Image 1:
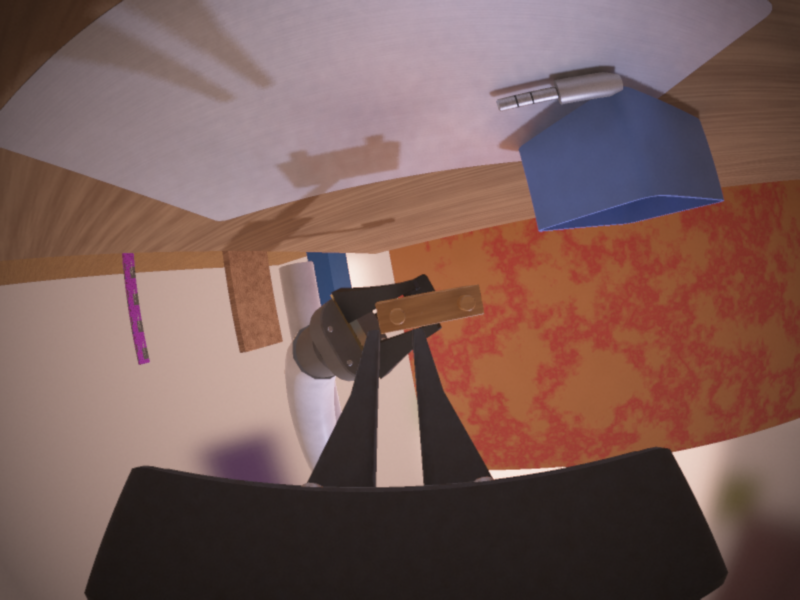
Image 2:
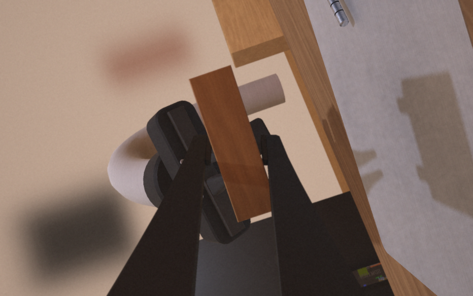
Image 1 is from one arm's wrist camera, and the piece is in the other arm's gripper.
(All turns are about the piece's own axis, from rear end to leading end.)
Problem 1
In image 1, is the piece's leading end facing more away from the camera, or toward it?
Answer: Toward

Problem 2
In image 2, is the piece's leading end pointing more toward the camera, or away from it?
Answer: Away

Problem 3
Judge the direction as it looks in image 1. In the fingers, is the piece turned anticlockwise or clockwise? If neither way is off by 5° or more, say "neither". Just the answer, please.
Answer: Clockwise
